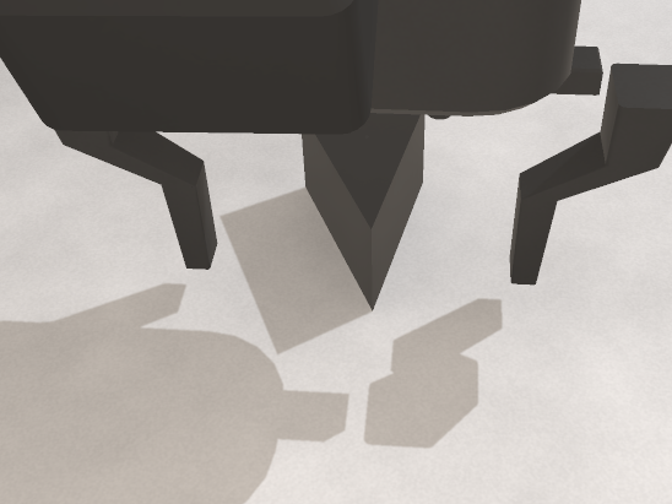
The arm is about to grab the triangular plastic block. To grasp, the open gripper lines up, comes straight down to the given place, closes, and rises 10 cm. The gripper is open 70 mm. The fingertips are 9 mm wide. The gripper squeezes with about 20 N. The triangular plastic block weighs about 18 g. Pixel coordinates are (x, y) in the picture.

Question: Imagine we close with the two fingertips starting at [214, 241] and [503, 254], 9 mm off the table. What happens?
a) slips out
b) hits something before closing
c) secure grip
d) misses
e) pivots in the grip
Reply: c
